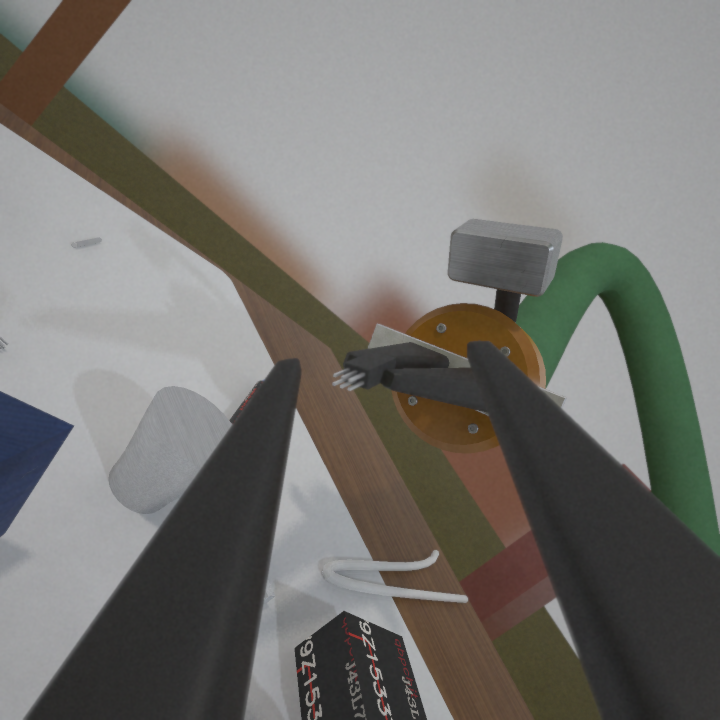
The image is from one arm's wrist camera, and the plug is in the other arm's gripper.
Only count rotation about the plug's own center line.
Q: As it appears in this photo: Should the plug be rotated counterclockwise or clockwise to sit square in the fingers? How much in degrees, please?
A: clockwise, 8 degrees
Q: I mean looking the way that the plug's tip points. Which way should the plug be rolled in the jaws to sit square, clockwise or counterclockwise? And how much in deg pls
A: counterclockwise, 8 degrees
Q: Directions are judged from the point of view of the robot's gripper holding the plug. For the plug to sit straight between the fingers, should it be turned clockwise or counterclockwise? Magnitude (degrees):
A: counterclockwise, 8 degrees
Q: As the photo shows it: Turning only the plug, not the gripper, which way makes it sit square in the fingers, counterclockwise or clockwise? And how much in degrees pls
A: clockwise, 8 degrees
